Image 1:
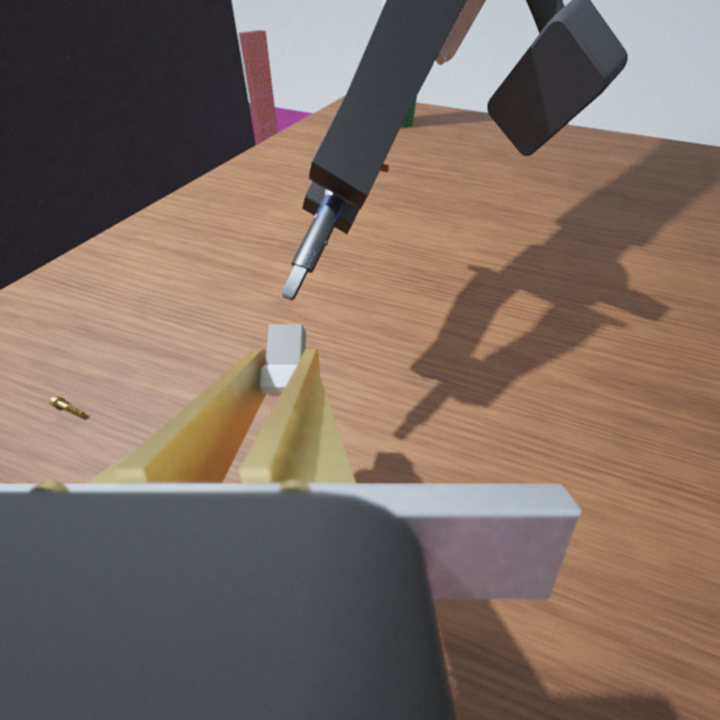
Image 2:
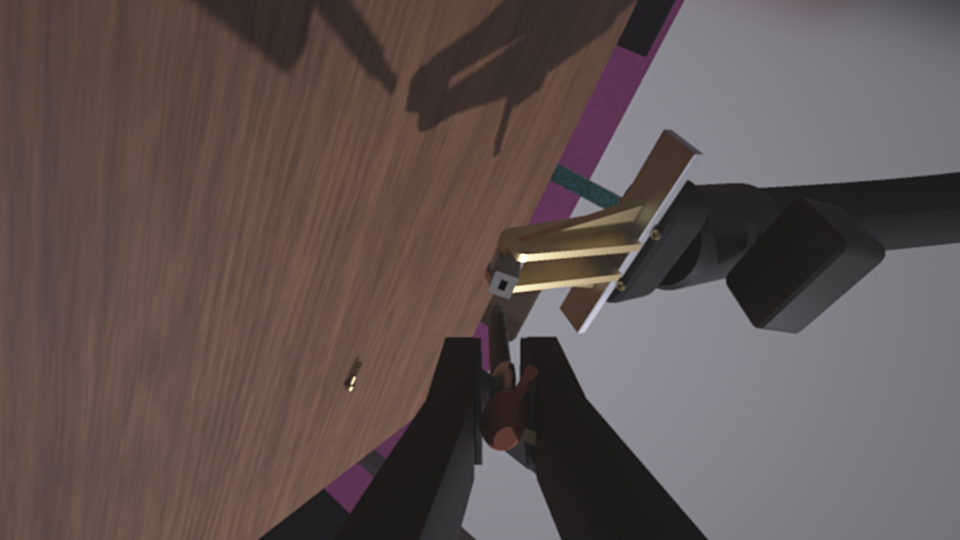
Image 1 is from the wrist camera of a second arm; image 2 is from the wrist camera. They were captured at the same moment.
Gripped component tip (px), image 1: (287, 298)
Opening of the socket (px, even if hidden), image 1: (288, 329)
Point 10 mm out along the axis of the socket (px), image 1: (290, 304)
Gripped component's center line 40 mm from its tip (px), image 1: (329, 211)
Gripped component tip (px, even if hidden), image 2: (495, 309)
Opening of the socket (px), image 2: (502, 285)
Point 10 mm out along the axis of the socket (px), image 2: (499, 302)
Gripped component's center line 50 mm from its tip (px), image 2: (501, 381)
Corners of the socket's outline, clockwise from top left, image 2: (501, 279), (508, 281), (504, 291), (497, 288)
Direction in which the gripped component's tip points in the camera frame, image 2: [0.00, -0.32, 0.95]
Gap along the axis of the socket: 13 mm
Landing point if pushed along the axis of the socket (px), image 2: (500, 287)
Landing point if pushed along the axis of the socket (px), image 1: (285, 329)
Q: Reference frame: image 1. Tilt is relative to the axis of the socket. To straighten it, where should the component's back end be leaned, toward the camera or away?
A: It should be leaned away from the camera.
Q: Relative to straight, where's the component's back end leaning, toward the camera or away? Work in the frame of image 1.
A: It's leaning toward the camera.
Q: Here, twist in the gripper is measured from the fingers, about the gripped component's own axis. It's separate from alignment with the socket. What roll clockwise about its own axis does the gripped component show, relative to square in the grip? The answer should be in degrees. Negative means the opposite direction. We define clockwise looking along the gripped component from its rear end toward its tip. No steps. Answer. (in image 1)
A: 26.1
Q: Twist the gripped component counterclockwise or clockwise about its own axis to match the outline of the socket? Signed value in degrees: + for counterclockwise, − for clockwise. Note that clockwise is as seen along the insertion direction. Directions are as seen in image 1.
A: 7.6
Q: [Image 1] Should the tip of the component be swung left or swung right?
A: It should be swung right.
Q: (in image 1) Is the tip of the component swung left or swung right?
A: It's swung left.
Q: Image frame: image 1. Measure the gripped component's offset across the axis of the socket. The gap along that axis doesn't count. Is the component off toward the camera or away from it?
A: away
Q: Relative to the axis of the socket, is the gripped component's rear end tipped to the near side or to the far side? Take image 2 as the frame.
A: Near side
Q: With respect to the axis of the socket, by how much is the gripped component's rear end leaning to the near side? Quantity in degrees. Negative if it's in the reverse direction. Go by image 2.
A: 22.0
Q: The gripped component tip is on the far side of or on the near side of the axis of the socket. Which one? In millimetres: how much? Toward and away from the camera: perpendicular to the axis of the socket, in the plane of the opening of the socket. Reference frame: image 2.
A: Far side, 1 mm
